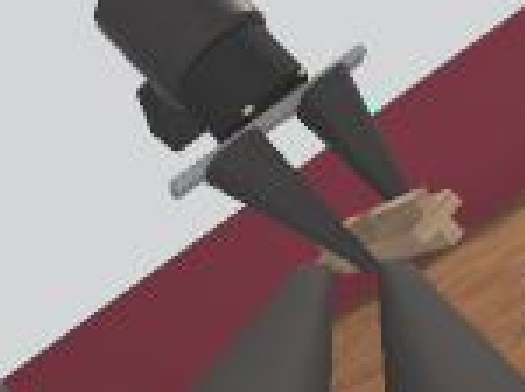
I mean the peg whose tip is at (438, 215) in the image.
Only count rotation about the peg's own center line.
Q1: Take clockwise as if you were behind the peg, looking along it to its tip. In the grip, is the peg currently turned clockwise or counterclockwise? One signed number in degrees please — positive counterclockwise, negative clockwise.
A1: -6

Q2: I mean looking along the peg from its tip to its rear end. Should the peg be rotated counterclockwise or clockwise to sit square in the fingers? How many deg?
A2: 6° clockwise
